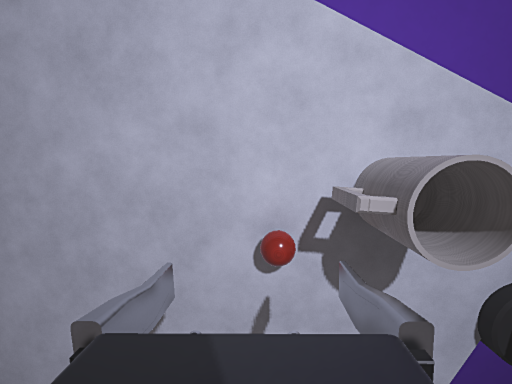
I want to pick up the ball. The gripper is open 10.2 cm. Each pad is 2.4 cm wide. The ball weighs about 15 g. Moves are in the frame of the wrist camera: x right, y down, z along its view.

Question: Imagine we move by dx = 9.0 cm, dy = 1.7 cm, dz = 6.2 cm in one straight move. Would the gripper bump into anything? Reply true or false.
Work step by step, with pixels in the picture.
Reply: Path of the gripper's tip: [254, 280] to [358, 274]
Height above the table: 11.6 cm to 5.3 cm
Nothing is in the way.
Answer: false
